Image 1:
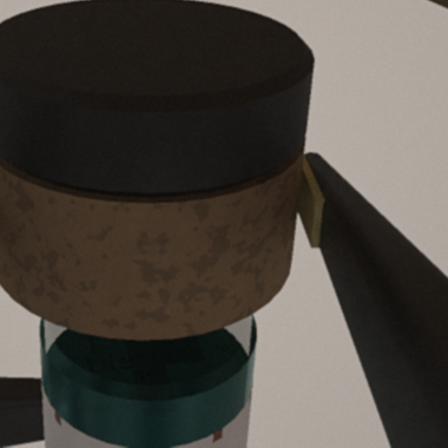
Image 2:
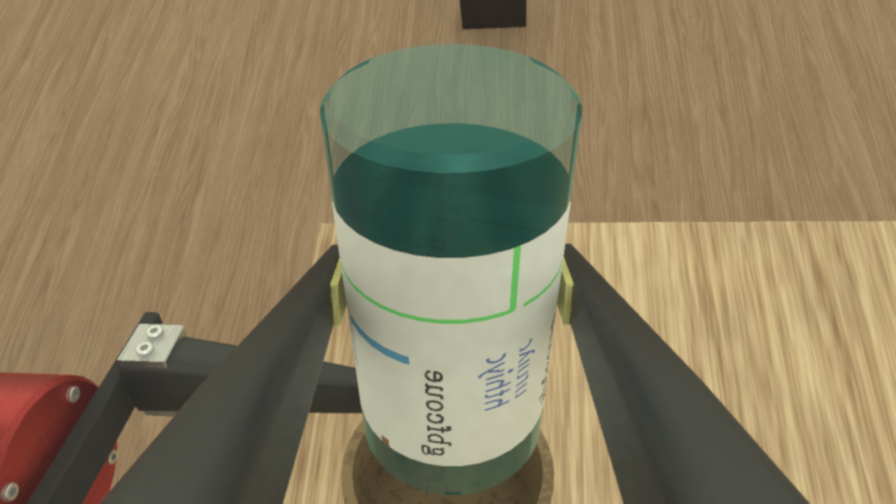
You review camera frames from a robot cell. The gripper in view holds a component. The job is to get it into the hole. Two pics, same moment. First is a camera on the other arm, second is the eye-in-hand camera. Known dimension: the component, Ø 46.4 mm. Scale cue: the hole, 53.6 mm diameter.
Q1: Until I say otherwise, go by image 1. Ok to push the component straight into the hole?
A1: Yes. It's lined up and straight, so push it straight in.
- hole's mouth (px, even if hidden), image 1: (141, 243)
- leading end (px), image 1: (148, 315)
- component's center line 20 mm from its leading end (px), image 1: (147, 388)
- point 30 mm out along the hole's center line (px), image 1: (140, 361)
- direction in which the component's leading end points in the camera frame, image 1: [0.02, -0.90, -0.43]
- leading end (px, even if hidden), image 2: (452, 419)
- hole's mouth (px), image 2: (447, 464)
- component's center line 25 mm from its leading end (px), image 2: (452, 356)
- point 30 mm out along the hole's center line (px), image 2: (446, 397)
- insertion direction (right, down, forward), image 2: [0.01, 0.77, 0.64]
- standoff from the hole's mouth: 18.8 mm
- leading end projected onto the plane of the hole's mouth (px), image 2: (452, 459)
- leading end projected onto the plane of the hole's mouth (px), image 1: (150, 240)
